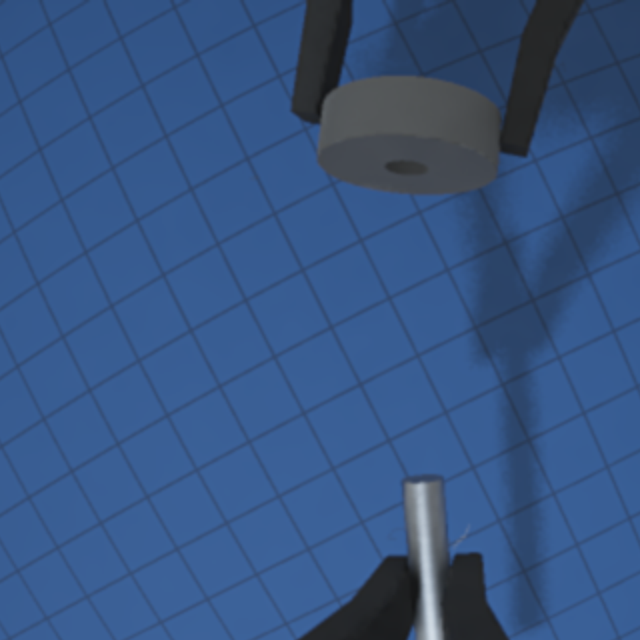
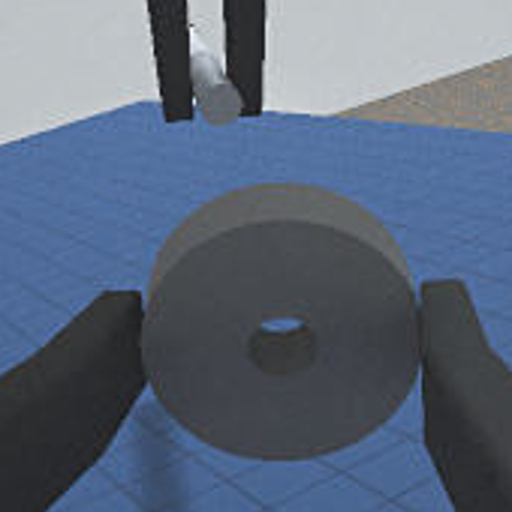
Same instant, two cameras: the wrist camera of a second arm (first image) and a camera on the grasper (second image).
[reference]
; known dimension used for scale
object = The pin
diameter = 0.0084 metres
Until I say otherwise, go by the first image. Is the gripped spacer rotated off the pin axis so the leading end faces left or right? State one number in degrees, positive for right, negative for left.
-8
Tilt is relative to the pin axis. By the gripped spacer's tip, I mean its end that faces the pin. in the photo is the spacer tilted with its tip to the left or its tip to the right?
left
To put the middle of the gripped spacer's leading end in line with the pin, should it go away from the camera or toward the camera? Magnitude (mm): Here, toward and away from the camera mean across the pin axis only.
19 mm toward
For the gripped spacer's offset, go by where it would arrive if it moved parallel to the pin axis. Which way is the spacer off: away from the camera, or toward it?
away
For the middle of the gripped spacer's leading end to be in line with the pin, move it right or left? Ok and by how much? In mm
1 mm left
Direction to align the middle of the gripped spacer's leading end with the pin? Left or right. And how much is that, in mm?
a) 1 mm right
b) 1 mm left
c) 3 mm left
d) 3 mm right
b
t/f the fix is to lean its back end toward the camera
true
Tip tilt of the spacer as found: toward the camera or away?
As found, the tip is tilted 8° toward the camera.
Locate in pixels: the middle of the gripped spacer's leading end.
(406, 168)
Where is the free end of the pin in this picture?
(422, 478)
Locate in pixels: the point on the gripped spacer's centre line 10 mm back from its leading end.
(411, 125)
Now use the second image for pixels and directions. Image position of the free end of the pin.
(220, 105)
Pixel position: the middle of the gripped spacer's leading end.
(280, 303)
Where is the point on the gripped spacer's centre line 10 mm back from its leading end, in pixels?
(282, 338)
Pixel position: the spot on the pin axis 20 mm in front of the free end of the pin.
(231, 124)
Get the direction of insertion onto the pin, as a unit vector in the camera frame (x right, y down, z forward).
[-0.19, -0.23, 0.95]
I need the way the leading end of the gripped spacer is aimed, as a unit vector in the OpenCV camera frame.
[-0.07, -0.39, 0.92]
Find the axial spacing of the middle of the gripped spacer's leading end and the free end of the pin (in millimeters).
63
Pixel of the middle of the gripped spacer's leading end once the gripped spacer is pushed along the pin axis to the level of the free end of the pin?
(233, 196)
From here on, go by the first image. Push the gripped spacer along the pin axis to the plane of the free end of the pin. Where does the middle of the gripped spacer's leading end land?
(426, 460)
